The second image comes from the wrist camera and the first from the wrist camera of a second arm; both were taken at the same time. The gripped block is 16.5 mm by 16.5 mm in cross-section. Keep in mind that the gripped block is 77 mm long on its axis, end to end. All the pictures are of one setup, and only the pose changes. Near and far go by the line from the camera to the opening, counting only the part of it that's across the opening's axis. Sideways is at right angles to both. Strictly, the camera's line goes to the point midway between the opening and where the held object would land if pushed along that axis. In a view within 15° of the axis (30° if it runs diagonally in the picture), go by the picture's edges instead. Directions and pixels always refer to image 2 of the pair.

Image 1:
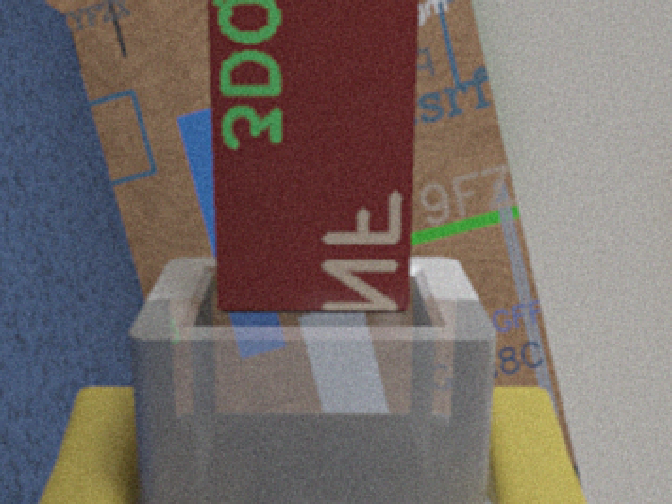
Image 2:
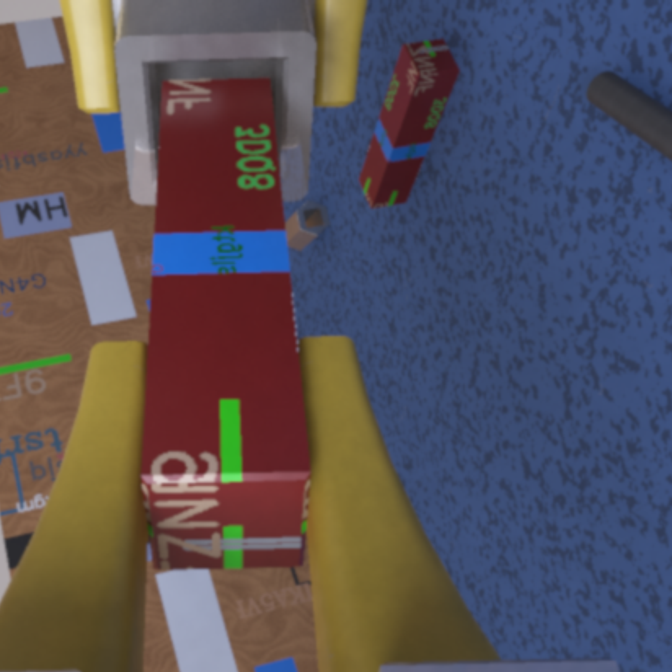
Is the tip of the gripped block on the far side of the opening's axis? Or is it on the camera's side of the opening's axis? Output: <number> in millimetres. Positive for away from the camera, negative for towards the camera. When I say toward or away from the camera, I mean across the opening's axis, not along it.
0.0

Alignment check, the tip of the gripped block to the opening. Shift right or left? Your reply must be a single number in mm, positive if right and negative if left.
0.0

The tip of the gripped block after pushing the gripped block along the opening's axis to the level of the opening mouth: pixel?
(217, 124)

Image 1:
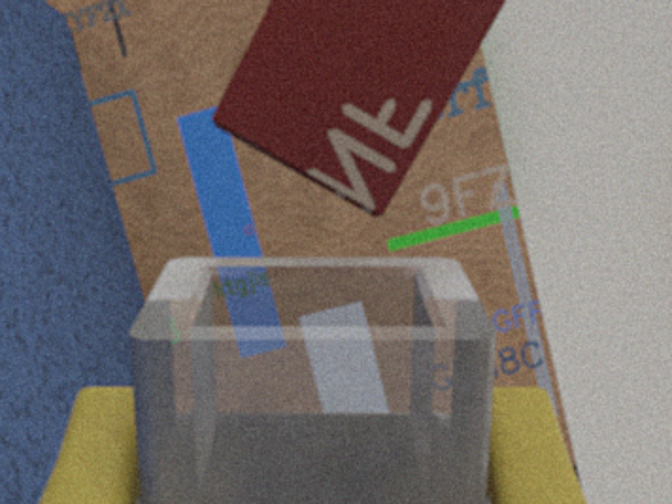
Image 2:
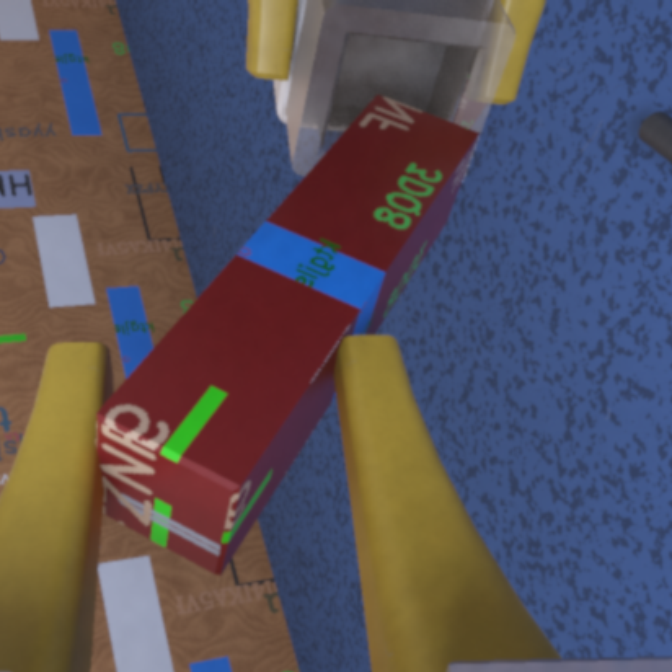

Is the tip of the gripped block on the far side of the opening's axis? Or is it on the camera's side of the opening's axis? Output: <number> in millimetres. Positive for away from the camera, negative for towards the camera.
3.0

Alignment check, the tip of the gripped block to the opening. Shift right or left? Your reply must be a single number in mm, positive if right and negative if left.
-0.2

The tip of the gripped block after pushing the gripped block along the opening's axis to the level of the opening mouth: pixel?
(403, 119)

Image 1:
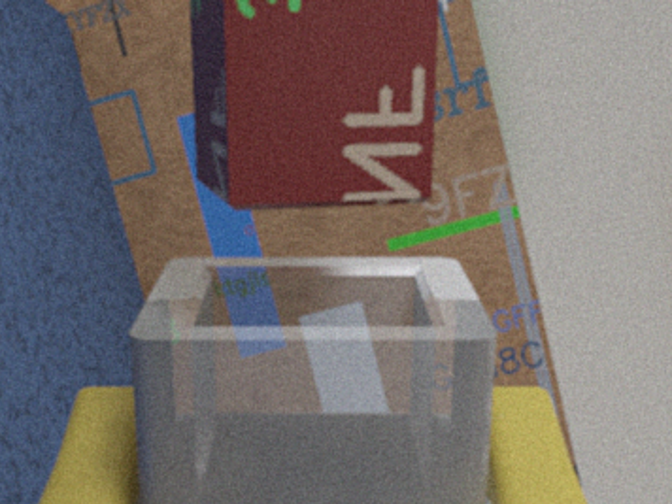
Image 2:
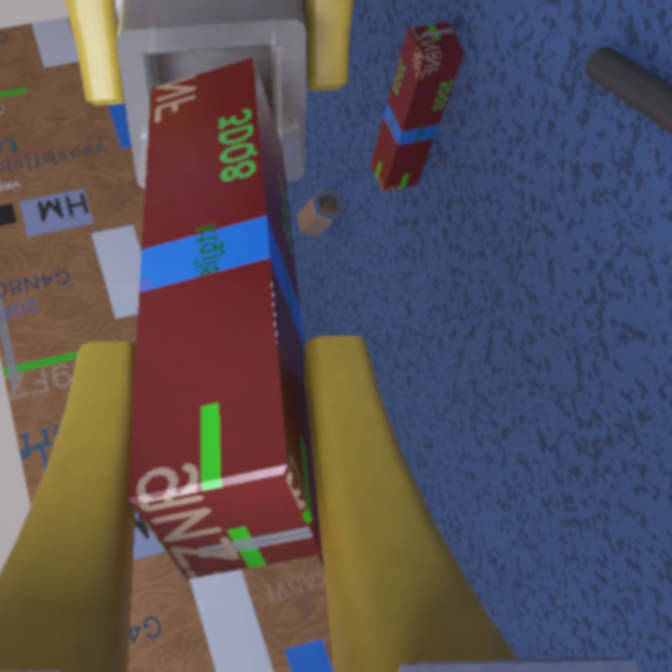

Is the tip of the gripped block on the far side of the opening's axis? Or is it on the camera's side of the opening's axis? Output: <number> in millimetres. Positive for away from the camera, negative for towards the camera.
-4.8

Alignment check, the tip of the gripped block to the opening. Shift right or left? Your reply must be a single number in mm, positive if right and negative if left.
-0.3

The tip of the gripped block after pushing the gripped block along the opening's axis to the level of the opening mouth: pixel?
(217, 84)

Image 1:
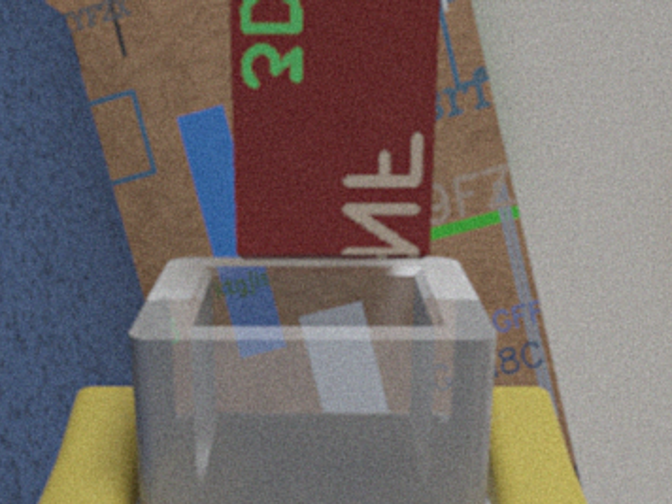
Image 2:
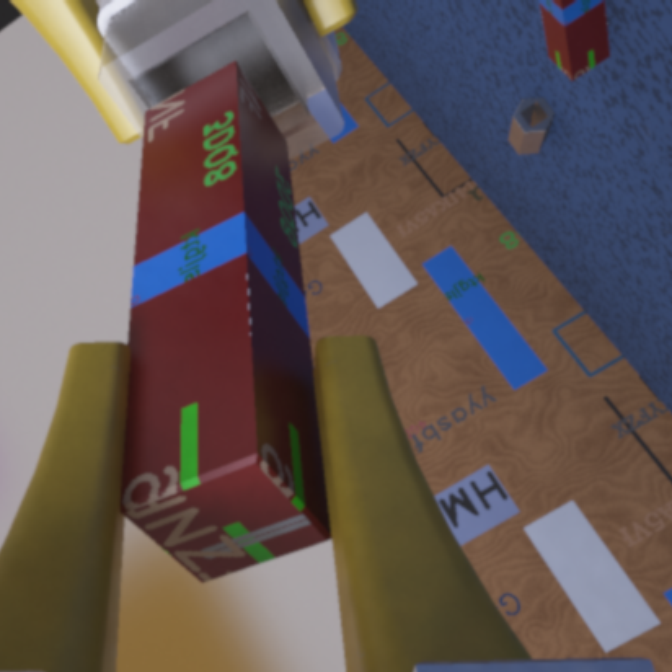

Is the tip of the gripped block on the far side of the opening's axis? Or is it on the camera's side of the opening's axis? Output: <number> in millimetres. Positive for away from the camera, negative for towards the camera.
1.3

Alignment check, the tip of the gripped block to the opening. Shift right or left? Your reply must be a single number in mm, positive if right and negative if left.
1.2

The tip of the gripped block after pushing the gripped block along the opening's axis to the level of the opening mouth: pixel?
(216, 109)

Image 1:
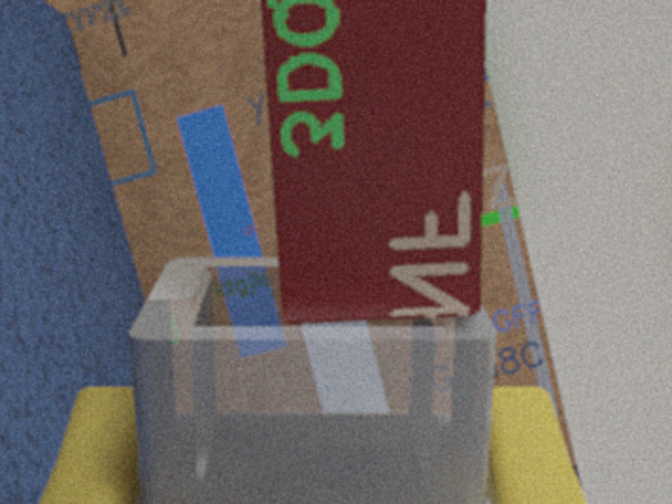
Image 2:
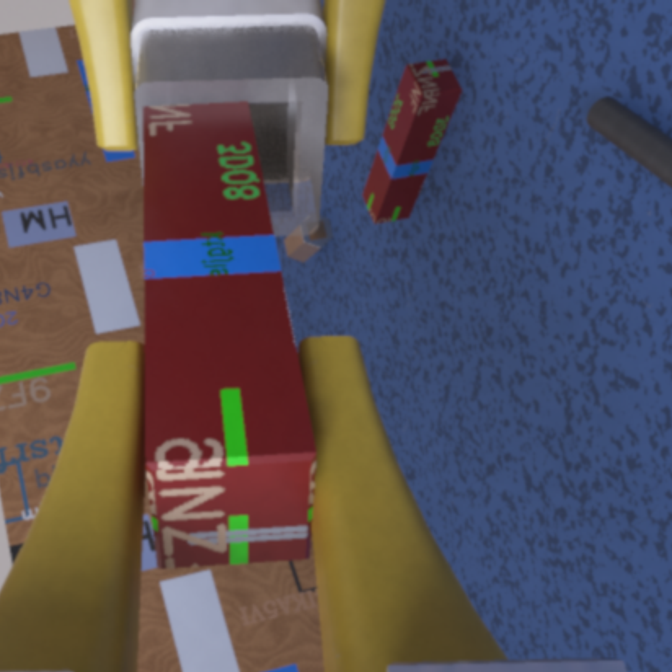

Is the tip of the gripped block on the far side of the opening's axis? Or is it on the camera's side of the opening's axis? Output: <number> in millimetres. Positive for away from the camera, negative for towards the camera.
-3.5

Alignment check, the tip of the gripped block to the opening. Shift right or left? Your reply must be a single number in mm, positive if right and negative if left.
5.7

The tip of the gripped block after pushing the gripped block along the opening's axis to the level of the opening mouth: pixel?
(197, 146)
